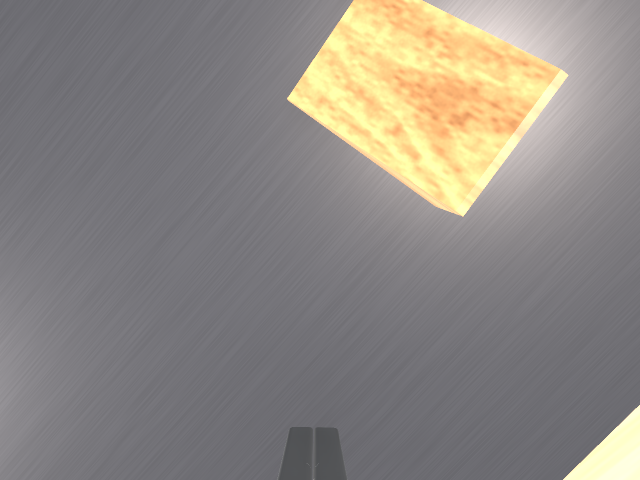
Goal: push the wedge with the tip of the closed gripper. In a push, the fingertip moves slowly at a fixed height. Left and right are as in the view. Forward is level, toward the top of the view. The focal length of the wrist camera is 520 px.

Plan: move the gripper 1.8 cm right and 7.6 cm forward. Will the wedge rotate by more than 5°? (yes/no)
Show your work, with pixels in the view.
The push goes from (313, 435) to (387, 137).
In the view, it goes mostly up.
The center of mass is at (431, 107).
The push's line passes left of the center of mass.
Pushing up, left of the center of mass, turns it clockwise.
Answer: yes

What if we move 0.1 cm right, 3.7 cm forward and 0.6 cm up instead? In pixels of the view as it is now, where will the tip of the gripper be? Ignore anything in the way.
(315, 304)
